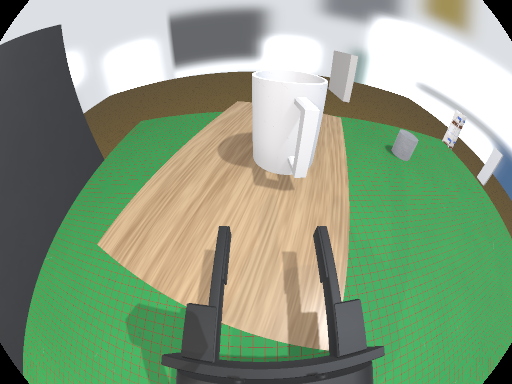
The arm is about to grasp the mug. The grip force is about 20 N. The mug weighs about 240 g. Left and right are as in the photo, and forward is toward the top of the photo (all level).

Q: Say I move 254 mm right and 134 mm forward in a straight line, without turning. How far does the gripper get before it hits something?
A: All the way
